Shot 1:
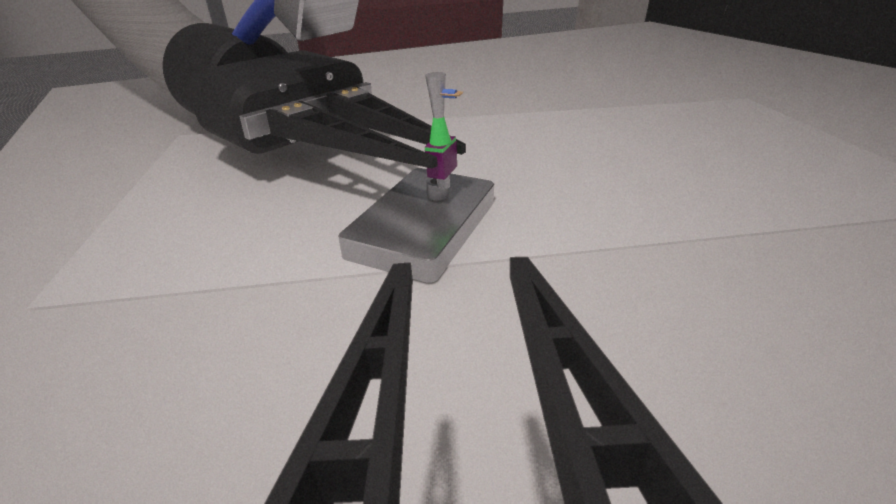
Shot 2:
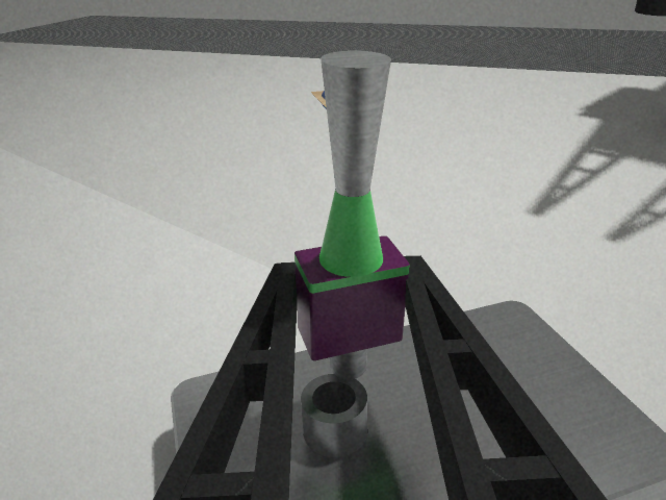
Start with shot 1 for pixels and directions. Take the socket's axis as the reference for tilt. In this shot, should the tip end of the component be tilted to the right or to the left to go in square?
It should be tilted to the left.

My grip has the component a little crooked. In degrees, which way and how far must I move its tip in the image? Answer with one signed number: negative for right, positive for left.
3°

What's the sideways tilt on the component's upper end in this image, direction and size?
Left, 3°

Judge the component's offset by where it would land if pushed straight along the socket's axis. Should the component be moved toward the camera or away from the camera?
away from the camera

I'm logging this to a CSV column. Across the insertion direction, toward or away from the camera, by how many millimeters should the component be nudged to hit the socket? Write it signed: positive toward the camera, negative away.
-7.1

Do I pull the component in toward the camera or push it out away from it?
Push it out away from the camera, 7.1 mm.

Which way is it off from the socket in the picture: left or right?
Right
